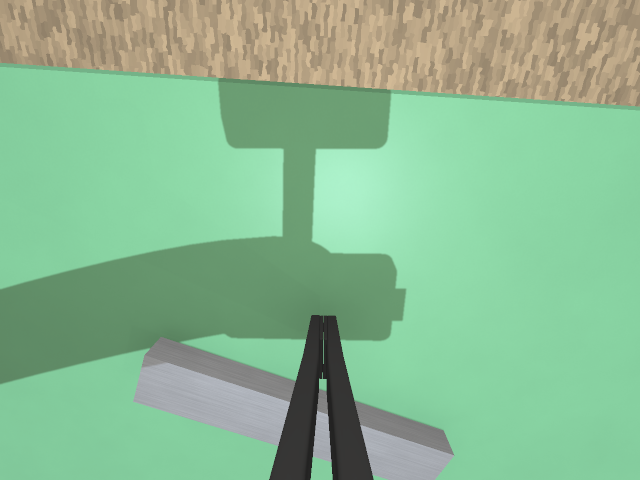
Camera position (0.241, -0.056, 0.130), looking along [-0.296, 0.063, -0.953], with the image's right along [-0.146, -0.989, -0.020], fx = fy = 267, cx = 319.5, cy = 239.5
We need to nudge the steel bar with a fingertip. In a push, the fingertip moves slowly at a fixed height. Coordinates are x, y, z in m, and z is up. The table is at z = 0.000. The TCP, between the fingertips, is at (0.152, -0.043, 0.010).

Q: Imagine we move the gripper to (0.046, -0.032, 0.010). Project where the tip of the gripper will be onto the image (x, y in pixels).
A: (330, 472)

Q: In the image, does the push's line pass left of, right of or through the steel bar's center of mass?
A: Right of it

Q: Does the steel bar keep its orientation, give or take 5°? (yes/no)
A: no

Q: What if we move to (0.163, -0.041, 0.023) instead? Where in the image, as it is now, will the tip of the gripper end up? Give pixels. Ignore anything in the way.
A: (315, 332)

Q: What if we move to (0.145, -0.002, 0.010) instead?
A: (252, 352)

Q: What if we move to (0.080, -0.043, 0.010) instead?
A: (340, 433)
